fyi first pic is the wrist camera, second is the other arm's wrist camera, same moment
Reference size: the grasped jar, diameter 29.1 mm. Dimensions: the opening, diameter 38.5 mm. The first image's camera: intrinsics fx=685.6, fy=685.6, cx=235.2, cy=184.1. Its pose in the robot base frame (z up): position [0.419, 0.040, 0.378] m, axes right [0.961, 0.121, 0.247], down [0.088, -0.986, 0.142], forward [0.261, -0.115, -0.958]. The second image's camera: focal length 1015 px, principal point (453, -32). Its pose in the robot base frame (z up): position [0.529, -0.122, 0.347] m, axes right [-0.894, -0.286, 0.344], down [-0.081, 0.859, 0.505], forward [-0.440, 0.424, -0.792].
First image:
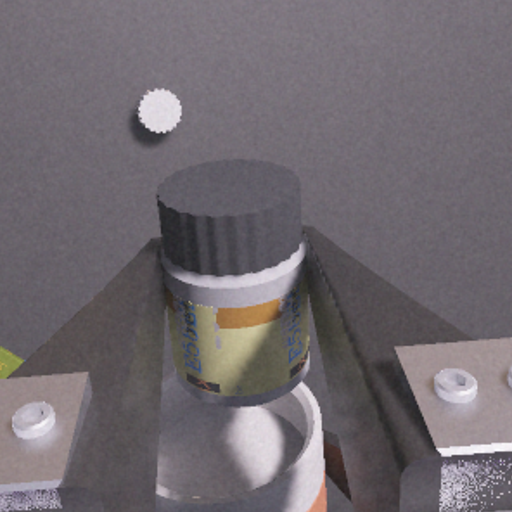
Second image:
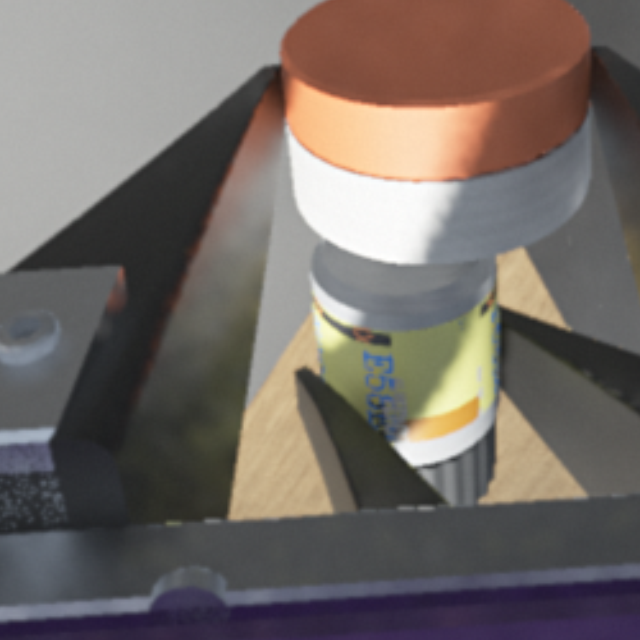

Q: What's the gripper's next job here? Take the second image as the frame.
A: Shift the grasped jar 6.7 mm right. Then push it straight in.
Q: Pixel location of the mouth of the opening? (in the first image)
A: (219, 422)
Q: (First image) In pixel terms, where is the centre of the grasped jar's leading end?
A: (242, 367)
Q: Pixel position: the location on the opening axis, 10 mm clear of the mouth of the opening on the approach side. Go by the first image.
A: (214, 385)
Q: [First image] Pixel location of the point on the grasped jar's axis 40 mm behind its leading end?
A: (229, 200)
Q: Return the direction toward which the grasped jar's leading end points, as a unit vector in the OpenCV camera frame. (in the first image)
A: [0.07, 0.92, 0.39]
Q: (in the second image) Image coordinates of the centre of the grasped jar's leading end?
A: (403, 244)
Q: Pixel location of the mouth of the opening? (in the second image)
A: (442, 172)
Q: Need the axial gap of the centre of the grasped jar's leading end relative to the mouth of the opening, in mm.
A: 11.9 mm
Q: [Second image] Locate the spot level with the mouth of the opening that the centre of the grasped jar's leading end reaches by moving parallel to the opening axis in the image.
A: (398, 178)
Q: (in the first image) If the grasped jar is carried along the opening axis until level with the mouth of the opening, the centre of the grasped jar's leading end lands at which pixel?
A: (247, 411)
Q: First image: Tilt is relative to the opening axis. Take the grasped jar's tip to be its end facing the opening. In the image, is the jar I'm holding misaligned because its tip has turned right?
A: No
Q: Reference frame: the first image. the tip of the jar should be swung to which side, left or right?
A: right
